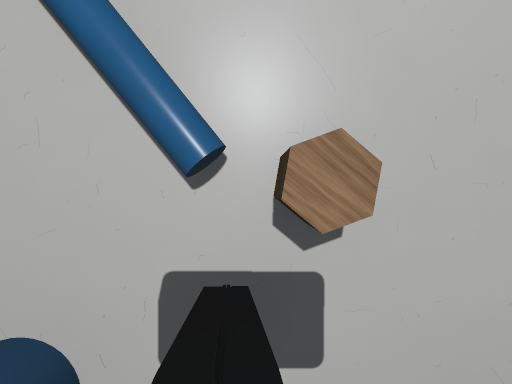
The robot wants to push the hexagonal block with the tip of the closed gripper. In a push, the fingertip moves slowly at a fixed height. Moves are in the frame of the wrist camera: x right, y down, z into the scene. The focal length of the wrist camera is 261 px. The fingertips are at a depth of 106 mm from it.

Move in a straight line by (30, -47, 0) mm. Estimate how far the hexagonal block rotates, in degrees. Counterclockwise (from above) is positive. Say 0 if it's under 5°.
-18

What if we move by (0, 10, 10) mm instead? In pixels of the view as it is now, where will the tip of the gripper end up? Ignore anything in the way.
(230, 308)
